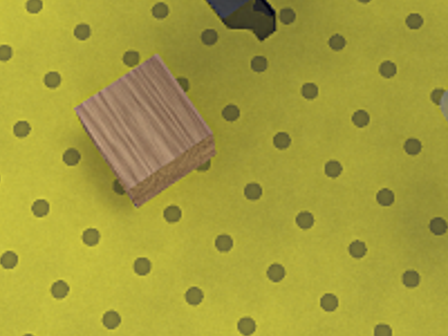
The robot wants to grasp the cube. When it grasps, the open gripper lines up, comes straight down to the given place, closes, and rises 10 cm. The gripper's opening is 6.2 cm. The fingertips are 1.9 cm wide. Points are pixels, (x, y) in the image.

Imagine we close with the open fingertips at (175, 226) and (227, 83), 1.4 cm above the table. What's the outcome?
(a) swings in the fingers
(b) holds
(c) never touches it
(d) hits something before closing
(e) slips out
e
